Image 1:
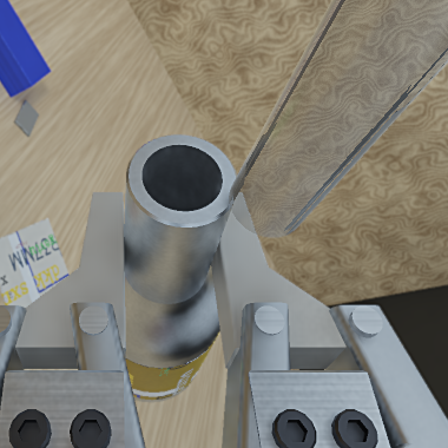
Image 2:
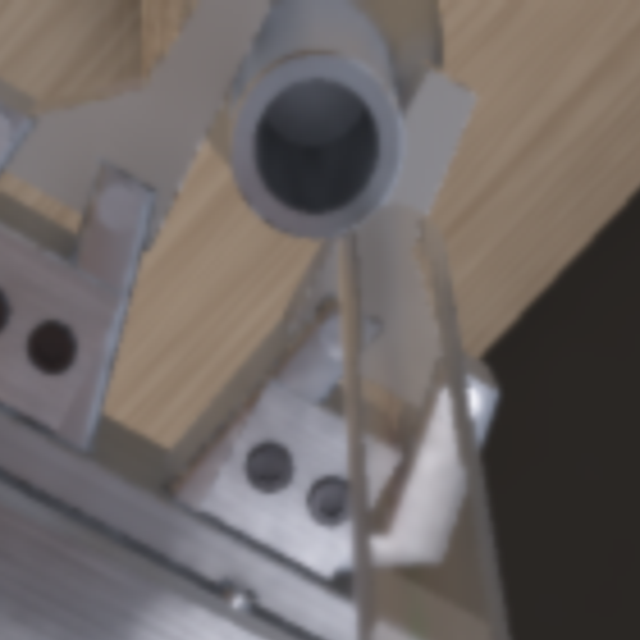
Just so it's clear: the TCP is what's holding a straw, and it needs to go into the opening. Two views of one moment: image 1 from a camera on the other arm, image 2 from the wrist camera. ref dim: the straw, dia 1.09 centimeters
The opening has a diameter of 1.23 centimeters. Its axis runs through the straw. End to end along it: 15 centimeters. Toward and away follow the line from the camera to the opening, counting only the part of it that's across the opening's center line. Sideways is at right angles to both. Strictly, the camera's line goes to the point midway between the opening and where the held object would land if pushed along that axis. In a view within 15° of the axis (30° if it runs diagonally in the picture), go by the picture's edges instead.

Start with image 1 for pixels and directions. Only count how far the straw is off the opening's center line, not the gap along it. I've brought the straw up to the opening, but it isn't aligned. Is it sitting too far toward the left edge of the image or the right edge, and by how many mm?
The right edge, 12.8 mm

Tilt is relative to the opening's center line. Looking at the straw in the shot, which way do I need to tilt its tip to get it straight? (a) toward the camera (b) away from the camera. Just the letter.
a

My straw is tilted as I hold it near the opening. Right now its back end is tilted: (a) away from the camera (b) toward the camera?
b

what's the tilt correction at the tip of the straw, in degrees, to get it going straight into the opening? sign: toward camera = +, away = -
+4°

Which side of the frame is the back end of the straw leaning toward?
Right

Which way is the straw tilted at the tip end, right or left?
Left
